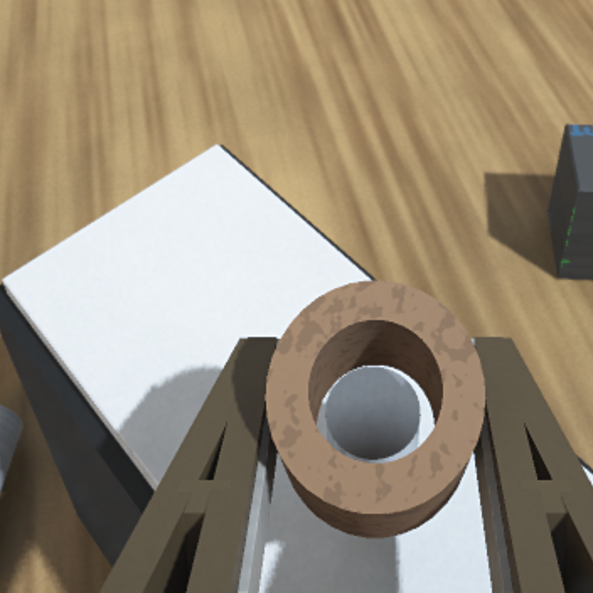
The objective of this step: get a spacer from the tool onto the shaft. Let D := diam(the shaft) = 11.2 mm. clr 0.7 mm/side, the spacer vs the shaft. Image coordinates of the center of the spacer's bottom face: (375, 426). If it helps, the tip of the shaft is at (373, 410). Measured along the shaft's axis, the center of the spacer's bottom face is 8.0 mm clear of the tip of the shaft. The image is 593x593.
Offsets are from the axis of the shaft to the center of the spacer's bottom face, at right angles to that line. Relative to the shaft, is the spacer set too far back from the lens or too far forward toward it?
Too far forward toward the lens, 5.9 mm.

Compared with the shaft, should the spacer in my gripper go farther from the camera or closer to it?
It should go farther from the camera.

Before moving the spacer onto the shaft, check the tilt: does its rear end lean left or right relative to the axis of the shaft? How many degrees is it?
left, 0.4 deg

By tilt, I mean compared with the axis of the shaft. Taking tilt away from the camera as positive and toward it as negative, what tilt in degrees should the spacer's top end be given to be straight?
+14.7°

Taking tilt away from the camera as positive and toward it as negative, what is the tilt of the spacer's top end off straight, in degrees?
-14.7°

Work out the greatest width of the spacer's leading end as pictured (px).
209 px

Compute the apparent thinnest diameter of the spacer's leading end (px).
191 px

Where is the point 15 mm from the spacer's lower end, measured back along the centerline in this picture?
(375, 388)

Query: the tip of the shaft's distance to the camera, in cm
11.4 cm

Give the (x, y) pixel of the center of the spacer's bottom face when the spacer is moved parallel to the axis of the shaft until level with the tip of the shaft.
(374, 462)

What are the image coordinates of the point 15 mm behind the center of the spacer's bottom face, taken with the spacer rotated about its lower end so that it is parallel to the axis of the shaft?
(377, 348)

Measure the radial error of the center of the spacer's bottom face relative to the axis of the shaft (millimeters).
6.0 mm
